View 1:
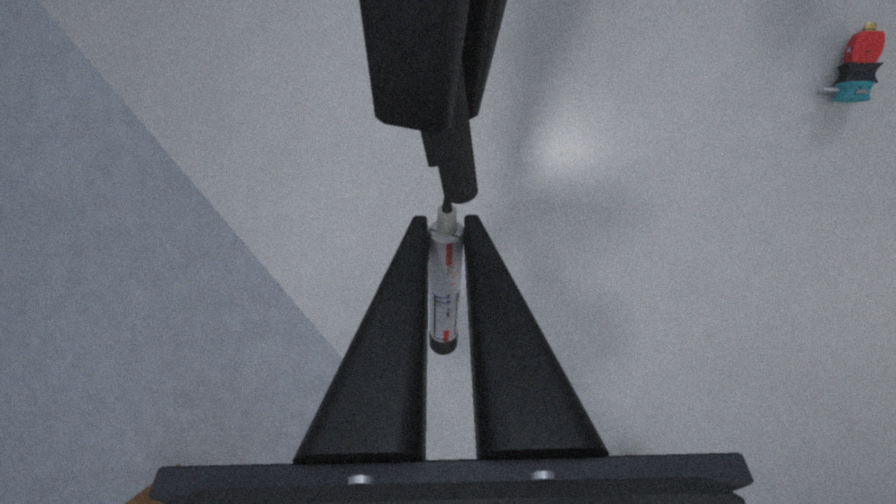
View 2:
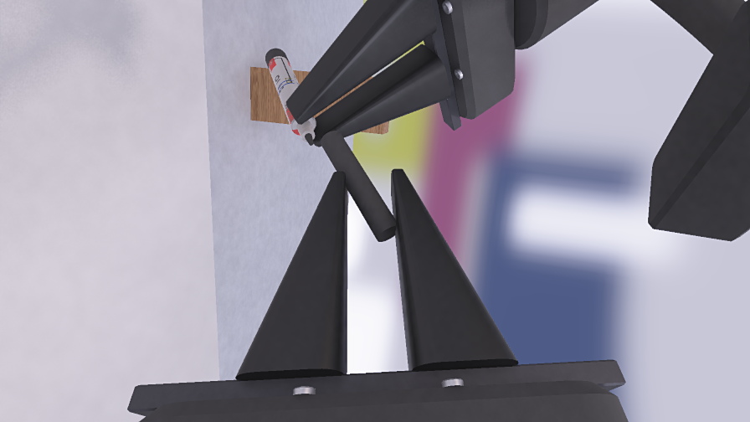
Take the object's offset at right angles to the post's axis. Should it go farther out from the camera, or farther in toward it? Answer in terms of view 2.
Farther out from the camera, 4.8 mm.
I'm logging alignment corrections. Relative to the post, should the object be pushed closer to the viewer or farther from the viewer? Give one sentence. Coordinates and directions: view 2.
It should be pushed farther from the viewer.
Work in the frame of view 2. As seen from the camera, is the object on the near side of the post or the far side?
near
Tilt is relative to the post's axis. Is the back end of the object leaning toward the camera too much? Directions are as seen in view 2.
No
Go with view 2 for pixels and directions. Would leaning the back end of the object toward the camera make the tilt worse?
No
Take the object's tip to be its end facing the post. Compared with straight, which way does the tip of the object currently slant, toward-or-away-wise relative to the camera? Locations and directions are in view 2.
Toward the camera
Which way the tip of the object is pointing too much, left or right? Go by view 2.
It points too much to the left.
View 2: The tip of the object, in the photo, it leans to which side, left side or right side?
left
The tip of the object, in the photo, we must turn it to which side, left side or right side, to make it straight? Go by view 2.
right
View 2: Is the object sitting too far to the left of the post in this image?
No
